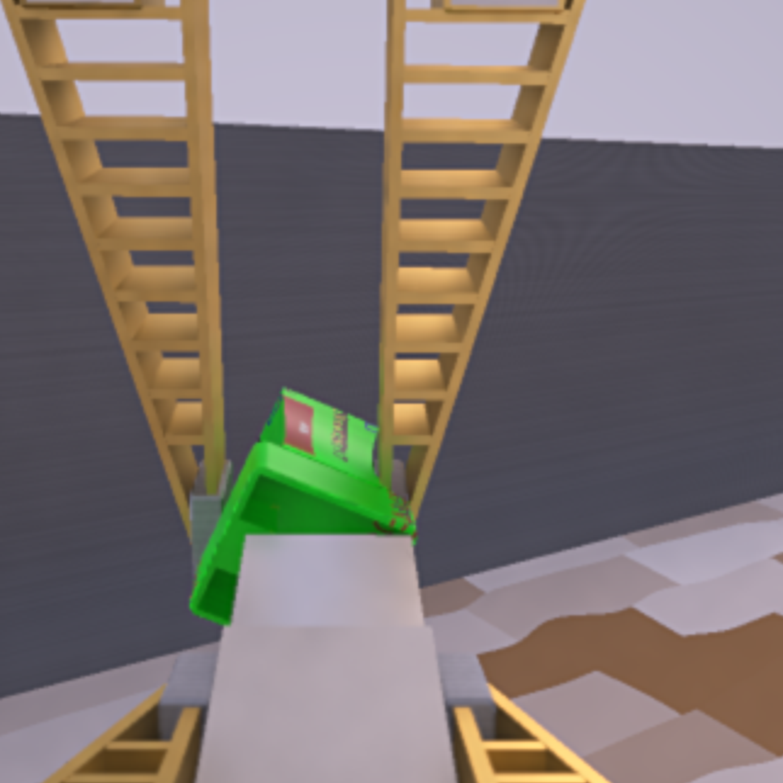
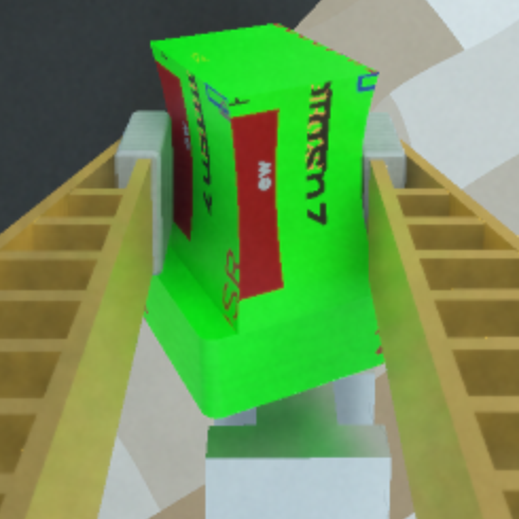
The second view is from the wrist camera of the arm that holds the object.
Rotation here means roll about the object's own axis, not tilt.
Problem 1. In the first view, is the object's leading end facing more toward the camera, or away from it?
Toward
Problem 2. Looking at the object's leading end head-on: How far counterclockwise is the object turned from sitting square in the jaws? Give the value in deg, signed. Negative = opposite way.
-25
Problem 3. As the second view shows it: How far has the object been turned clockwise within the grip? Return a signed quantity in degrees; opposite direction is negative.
-25
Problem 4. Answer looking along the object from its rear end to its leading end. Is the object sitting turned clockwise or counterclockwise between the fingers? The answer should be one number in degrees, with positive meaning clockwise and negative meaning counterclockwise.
-25
